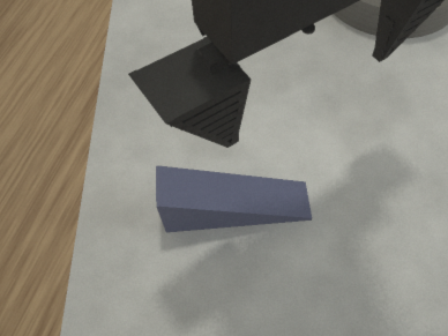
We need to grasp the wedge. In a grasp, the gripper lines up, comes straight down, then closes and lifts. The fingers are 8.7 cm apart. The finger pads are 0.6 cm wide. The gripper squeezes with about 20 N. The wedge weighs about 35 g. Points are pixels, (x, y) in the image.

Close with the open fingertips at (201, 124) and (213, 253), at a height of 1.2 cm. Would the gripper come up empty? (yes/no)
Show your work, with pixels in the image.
Way in: clear.
The fingers overlap it by 1.4 cm from their tips.
Width at the pads: 2.4 cm
Once gripped, the pads press on it head-on.
Weight: about 35 g
Center of mass: (216, 200), 0.5 cm horizontally from the middle of where it's gripped
The pads can hold that.
Answer: no
